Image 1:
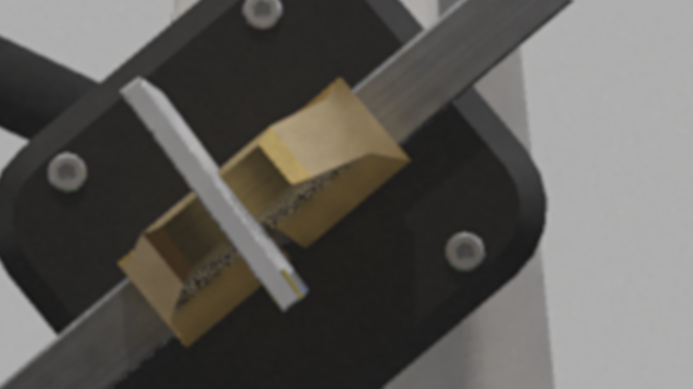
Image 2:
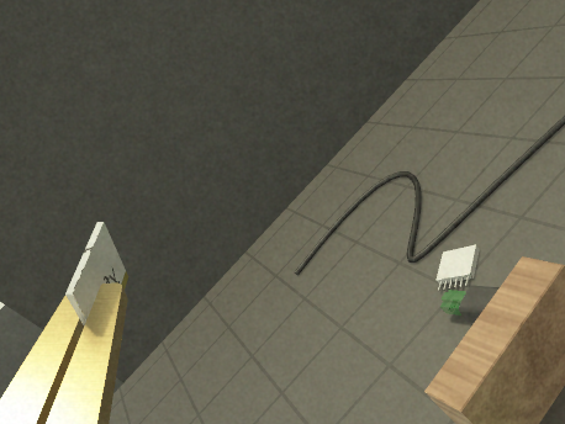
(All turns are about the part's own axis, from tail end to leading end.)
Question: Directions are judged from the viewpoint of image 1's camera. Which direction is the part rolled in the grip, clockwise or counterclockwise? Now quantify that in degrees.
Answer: 3 deg clockwise
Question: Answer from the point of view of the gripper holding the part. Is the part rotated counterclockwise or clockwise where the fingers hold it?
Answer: counterclockwise
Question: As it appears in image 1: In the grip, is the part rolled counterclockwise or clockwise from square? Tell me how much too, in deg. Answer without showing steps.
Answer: 3 deg clockwise
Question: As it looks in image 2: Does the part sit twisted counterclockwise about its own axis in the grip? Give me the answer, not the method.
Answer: yes
